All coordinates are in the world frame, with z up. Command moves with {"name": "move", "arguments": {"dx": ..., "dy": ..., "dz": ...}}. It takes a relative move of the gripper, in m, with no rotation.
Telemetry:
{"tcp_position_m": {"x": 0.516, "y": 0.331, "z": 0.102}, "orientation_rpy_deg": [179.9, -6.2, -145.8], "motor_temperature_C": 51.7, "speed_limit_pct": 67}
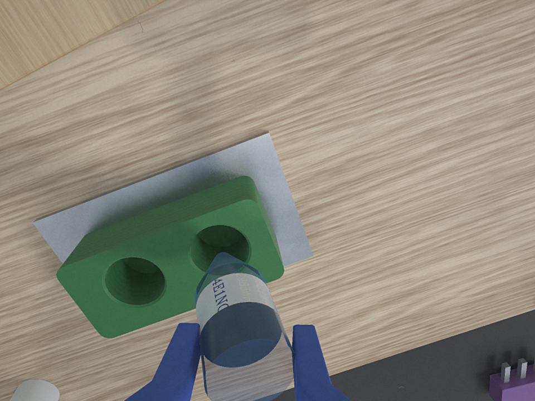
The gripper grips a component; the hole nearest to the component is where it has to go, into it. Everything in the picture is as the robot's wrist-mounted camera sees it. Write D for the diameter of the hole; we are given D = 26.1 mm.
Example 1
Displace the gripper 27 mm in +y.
{"name": "move", "arguments": {"dx": 0.000, "dy": 0.027, "dz": 0.000}}
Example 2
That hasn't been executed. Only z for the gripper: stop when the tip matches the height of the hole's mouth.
{"name": "move", "arguments": {"dx": 0.000, "dy": 0.000, "dz": -0.010}}
